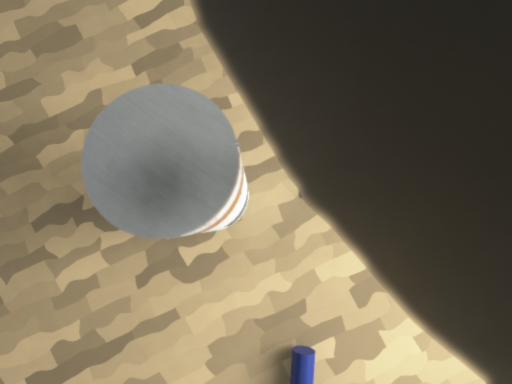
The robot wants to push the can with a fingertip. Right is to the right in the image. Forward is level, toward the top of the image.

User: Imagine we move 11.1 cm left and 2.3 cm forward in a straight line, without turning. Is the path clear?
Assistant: No
